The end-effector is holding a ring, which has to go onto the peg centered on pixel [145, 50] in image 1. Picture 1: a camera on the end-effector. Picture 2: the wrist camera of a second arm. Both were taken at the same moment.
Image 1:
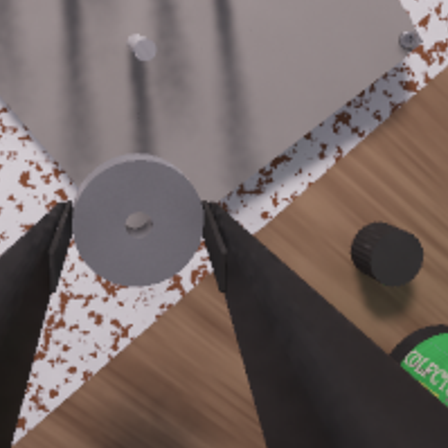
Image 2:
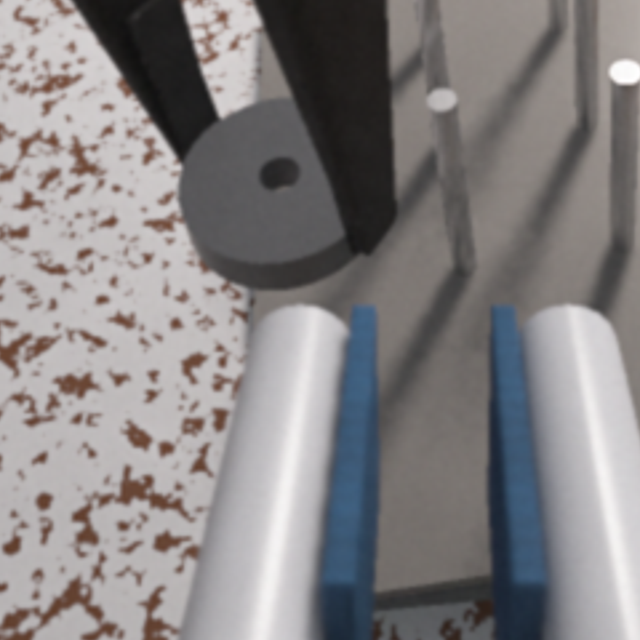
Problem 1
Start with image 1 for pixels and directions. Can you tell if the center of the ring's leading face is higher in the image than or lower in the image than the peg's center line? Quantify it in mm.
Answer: 43 mm lower
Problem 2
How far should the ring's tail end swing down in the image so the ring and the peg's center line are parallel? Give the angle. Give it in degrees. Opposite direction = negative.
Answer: 0
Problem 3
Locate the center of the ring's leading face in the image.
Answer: (135, 215)
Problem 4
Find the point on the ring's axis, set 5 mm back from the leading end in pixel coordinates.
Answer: (137, 221)
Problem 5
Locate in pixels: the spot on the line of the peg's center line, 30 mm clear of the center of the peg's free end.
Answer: (153, 56)
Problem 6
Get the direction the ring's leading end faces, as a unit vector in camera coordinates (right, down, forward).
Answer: [-0.11, -0.24, 0.97]
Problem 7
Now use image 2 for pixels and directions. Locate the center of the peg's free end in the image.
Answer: (441, 99)
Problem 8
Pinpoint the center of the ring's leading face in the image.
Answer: (286, 203)
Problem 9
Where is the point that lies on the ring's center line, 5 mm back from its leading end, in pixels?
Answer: (282, 185)
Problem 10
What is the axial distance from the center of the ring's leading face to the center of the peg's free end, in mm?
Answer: 14
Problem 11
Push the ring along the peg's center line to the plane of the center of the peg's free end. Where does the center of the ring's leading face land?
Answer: (300, 250)
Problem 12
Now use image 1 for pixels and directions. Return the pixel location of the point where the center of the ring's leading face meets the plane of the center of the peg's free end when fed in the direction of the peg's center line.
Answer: (133, 201)
